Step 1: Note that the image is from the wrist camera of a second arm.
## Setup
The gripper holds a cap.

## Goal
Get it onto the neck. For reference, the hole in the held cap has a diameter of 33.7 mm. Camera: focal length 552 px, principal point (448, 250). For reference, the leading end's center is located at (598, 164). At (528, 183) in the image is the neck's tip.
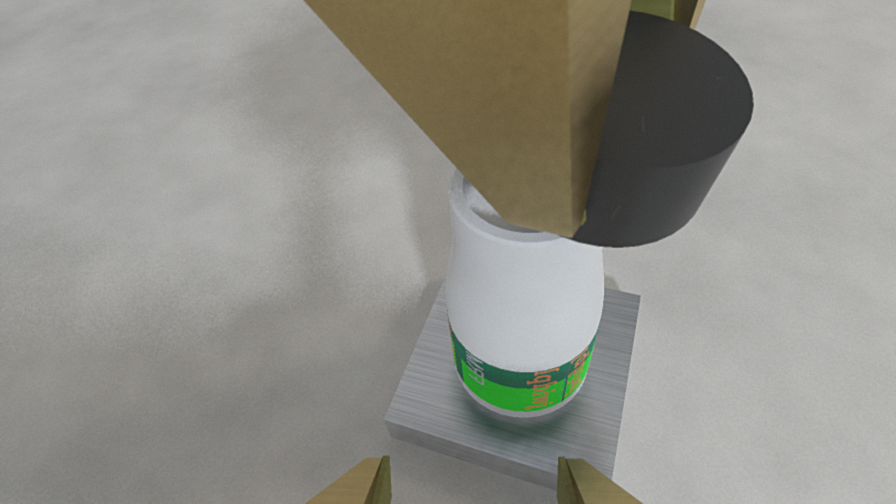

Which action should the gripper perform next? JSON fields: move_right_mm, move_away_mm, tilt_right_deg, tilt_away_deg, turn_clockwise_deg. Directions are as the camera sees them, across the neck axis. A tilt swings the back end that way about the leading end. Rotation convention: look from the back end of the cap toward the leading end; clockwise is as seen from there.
{"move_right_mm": -12.6, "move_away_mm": 5.2, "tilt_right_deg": -6, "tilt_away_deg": 4, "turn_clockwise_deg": 0}
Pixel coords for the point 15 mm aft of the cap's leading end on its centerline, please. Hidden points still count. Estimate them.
(620, 98)
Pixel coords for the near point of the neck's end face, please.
(519, 241)
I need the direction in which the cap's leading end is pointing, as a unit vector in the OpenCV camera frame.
[-0.01, 0.57, 0.82]
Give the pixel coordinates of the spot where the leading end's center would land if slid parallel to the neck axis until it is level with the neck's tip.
(590, 207)
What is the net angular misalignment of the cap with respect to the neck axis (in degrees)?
7°
